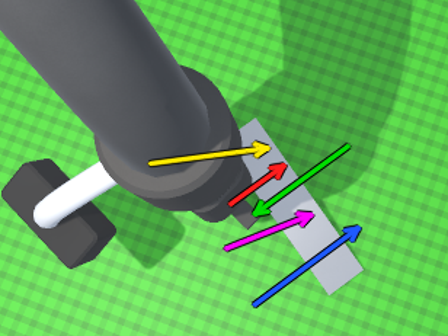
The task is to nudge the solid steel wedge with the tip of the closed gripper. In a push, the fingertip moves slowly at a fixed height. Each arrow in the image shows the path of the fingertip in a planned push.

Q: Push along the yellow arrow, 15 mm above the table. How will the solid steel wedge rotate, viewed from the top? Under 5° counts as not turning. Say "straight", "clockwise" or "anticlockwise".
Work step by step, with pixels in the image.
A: The push goes from [150, 163] to [267, 148].
In the image, it goes mostly right.
The center of mass is at [278, 187].
The push's line passes above the center of mass.
Pushing right, above the center of mass, turns it clockwise.
Answer: clockwise
